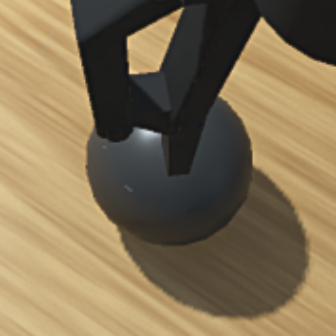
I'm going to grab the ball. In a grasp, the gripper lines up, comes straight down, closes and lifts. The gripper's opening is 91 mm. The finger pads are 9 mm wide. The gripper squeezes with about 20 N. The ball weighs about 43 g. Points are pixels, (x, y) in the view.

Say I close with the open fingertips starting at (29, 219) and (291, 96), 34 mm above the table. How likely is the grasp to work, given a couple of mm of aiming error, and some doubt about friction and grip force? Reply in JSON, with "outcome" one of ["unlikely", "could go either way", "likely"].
{"outcome": "could go either way"}
